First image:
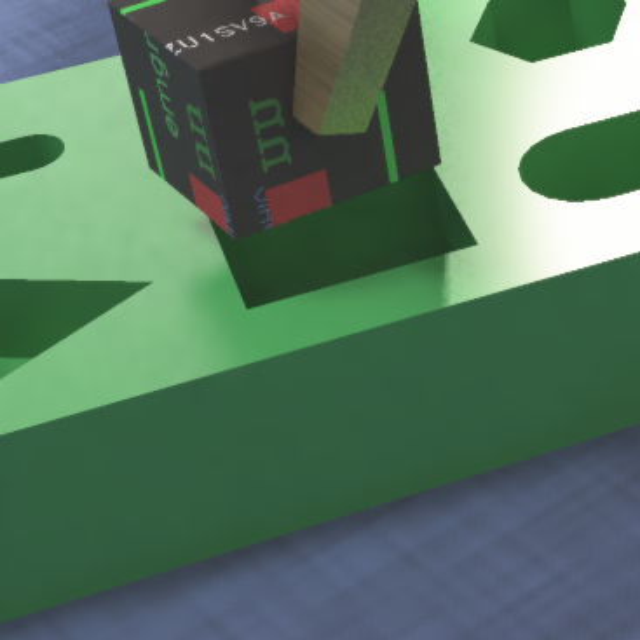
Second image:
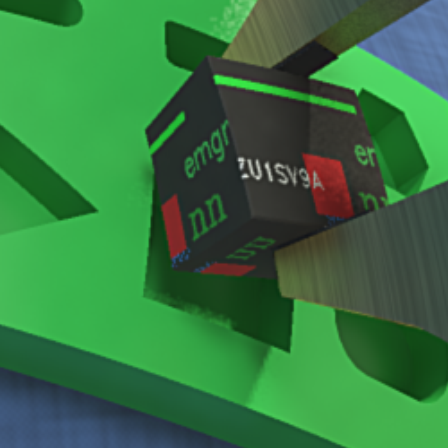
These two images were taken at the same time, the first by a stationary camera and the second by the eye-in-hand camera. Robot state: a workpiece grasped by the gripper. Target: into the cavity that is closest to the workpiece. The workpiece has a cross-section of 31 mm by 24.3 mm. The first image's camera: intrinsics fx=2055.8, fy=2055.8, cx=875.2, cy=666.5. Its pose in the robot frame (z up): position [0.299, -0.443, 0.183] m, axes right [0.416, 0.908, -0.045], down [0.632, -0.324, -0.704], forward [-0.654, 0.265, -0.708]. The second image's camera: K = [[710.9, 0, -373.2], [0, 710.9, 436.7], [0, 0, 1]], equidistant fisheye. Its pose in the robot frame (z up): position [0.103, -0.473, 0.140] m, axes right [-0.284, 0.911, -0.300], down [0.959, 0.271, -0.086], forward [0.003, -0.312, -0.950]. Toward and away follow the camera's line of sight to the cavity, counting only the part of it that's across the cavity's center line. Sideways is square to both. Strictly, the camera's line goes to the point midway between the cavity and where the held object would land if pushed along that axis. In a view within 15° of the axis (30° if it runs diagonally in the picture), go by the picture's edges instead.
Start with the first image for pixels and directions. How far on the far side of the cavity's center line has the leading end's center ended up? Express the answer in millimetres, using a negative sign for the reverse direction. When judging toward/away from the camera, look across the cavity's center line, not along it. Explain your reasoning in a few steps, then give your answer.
The first image: leading end at (296, 167), cavity at (341, 230)
The second image: leading end at (232, 206), cavity at (226, 257)
Let g be the gap along the axis, d the offset away from the first image's camera, and s the offset to the right in the first image
s ≈ -3.6 mm
In the first image it looks 9.3 mm out along the axis: 0.85 g + 0.52 d = 9.3
In the second image it looks -6.2 mm across the axis (down is positive): -0.63 d + 0.78 s = -6.2
Solving: g = 7.6 mm, d = 5.4 mm
=> 5.4

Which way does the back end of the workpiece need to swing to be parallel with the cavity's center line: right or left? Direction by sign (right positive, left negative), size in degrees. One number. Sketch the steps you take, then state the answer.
Leading end at (296, 167)
20 mm back along its center line: (268, 29)
If it were straight, that would be at (258, 32)
The difference has a component of 10.7 px right
At about 7.91 px/mm, that's 10.7 / 7.91 = 1.4 mm
Its back end leans asin(1.4 / 20) = 4° that way, so its leading end points left
=> -4

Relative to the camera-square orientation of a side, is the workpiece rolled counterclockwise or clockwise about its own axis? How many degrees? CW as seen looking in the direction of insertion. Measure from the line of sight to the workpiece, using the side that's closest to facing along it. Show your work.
Across its leading end, its midline runs from (192, 205) to (394, 132)
Square to the camera, that would run from (178, 183) to (410, 152)
So it's rolled about 24° counterclockwise
=> 24 degrees counterclockwise

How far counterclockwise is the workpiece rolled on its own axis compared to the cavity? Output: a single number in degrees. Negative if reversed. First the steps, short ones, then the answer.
Across its leading end, its midline runs from (192, 205) to (394, 132)
Matched to the cavity, that would run from (180, 190) to (407, 145)
So it's rolled about 17° counterclockwise
=> 17

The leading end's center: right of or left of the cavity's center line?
Left

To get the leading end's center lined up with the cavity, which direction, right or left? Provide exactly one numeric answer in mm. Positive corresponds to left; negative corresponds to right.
-3.6

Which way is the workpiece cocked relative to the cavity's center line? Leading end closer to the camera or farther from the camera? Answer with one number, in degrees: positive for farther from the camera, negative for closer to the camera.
-1
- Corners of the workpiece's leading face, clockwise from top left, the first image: (149, 169), (349, 100), (441, 165), (236, 242)
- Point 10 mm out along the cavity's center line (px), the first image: (324, 166)
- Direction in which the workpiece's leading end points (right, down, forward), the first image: [-0.01, 0.73, 0.68]
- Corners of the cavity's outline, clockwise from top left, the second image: (154, 165), (296, 223), (290, 353), (142, 296)
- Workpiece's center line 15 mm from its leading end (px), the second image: (279, 171)
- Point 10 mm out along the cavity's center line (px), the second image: (252, 238)
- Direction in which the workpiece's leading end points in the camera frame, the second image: [0.23, 0.08, 0.97]
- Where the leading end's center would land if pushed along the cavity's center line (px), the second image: (213, 222)
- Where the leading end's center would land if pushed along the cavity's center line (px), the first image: (309, 215)

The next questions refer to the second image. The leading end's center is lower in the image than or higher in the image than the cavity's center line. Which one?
Higher
